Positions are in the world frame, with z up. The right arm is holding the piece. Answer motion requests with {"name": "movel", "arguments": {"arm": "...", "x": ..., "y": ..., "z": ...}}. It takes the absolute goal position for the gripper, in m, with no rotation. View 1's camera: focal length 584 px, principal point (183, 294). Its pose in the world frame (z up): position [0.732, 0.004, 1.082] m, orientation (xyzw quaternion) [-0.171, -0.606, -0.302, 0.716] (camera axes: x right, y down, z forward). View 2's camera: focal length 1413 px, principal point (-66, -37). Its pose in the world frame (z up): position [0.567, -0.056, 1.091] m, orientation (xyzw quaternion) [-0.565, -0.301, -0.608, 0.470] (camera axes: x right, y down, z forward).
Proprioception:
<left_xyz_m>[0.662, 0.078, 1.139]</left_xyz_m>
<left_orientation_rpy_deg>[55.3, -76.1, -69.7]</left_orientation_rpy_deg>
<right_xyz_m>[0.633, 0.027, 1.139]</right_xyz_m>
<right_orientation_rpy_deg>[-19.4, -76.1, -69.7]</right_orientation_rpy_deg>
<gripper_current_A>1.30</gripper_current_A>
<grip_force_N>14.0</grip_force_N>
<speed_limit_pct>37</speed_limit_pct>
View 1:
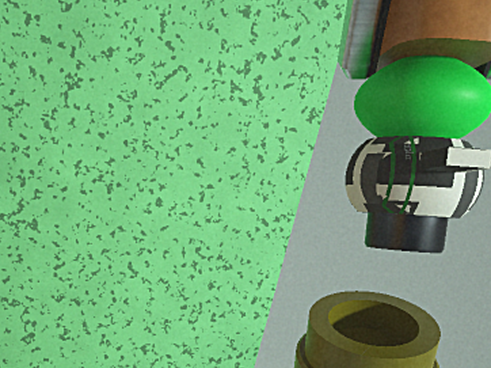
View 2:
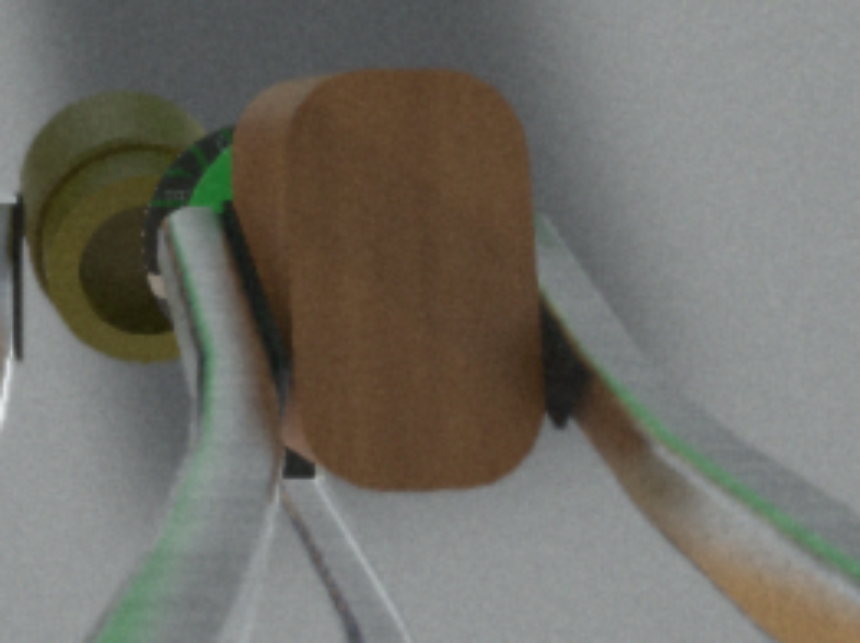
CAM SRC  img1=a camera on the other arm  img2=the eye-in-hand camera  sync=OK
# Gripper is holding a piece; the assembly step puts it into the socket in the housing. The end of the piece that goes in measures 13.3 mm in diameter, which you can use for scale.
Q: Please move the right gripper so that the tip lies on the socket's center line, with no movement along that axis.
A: {"name": "movel", "arguments": {"arm": "right", "x": 0.641, "y": 0.027, "z": 1.132}}
